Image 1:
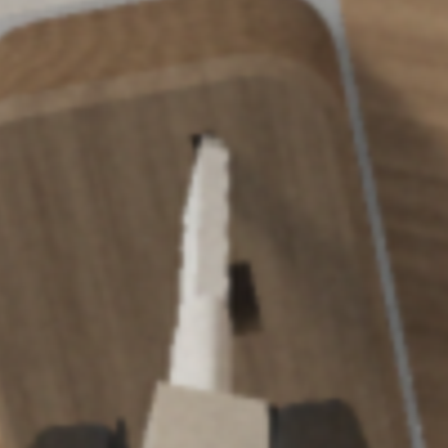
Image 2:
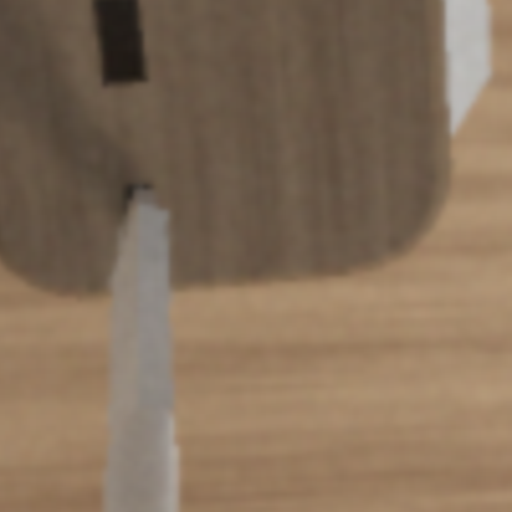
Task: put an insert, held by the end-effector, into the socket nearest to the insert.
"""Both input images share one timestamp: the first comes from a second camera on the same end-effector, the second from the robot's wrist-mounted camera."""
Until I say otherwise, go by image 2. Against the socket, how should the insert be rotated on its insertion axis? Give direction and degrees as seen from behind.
Anticlockwise 24°
